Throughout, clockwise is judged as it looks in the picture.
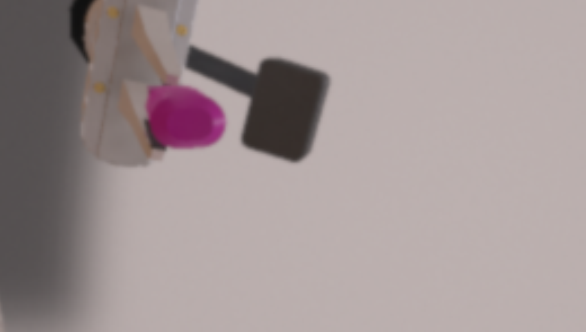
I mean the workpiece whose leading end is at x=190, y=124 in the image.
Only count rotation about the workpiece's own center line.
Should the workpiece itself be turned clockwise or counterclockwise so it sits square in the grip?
Clockwise
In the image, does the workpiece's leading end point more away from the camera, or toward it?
Toward
